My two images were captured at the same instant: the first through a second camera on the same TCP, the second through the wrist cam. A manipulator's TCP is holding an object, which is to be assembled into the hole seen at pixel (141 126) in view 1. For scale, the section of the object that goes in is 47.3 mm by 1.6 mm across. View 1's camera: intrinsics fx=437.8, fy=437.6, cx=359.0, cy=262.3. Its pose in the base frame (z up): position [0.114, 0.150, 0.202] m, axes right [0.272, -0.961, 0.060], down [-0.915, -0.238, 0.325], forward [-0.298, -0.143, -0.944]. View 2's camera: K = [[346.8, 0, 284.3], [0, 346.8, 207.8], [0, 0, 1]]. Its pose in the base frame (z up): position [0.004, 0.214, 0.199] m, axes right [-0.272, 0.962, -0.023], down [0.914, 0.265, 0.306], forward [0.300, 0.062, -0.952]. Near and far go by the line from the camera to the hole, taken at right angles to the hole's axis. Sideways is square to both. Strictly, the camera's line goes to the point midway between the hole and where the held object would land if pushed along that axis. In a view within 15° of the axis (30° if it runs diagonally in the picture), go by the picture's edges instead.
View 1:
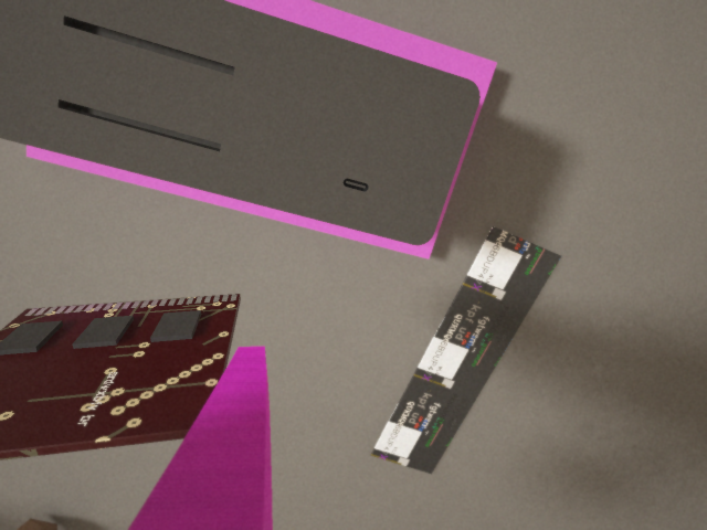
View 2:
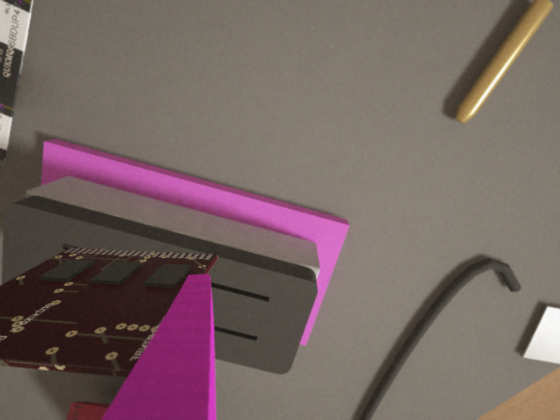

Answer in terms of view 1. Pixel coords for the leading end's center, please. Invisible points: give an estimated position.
(137, 303)
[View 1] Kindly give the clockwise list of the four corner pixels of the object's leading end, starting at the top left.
(29, 308), (238, 293), (239, 299), (31, 314)
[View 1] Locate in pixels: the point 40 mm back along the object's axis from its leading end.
(57, 417)
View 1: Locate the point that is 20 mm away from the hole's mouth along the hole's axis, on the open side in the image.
(110, 128)
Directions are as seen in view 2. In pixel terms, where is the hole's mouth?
(219, 286)
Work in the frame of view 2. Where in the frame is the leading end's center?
(142, 253)
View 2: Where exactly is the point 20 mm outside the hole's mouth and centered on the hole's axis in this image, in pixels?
(209, 312)
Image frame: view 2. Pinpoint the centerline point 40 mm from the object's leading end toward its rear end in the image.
(35, 336)
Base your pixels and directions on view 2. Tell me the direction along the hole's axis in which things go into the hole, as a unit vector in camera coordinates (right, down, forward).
[0.02, -0.31, 0.95]
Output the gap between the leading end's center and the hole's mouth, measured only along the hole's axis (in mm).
46.4 mm
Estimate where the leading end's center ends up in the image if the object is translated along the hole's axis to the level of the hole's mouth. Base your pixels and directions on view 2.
(187, 206)
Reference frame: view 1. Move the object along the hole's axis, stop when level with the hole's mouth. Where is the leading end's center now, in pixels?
(195, 246)
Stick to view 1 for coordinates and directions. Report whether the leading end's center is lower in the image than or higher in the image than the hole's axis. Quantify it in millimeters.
Lower, 40.1 mm
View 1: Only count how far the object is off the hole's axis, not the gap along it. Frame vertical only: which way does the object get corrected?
Toward the top
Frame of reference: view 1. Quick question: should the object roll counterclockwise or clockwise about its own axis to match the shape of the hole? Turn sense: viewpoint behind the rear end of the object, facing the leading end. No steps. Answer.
Clockwise
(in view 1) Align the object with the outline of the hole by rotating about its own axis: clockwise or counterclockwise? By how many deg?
Clockwise, 16 degrees
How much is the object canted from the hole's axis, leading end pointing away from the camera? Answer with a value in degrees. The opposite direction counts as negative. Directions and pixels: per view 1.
5
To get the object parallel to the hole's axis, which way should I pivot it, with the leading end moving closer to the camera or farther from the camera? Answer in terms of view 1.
Closer
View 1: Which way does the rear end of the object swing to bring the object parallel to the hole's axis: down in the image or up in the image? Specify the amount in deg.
Up, 4 degrees
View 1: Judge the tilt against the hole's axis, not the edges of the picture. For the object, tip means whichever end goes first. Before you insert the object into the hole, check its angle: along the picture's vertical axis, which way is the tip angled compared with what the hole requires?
Up
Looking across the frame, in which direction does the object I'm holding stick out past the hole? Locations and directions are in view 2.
To the left.
